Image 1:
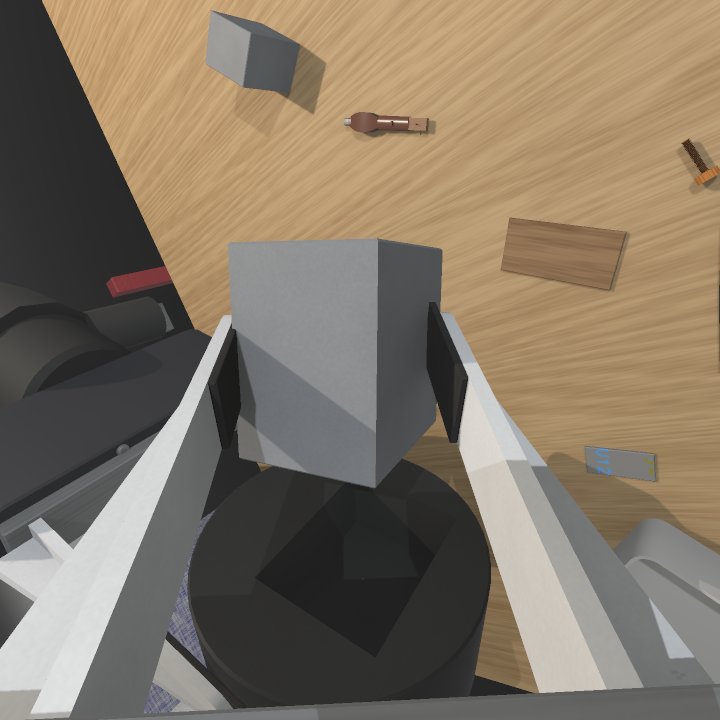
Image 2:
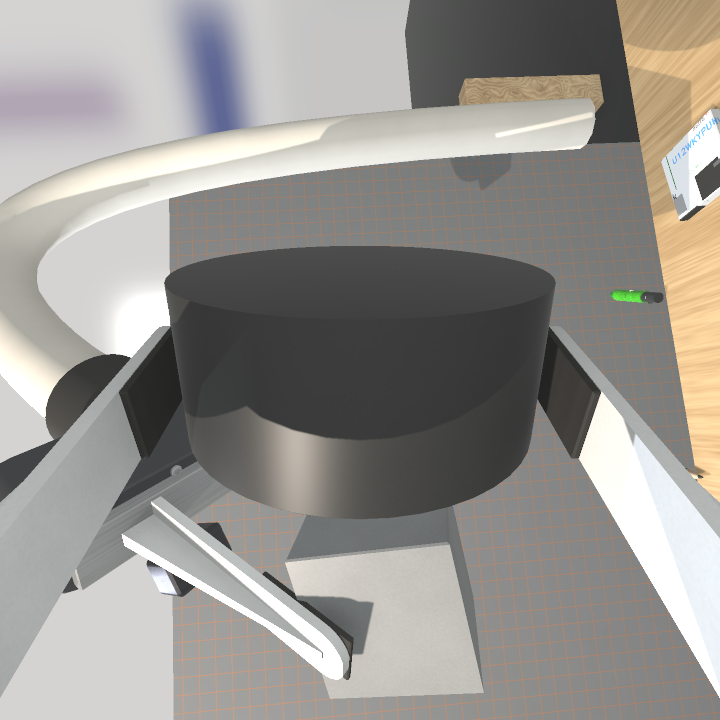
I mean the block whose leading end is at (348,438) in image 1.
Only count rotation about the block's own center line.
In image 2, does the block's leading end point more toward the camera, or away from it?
Toward

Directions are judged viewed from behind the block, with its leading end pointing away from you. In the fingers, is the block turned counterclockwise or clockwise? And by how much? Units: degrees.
28 deg clockwise

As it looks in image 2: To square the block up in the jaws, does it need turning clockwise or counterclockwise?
Clockwise

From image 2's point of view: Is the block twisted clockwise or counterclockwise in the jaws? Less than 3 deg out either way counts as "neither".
Counterclockwise
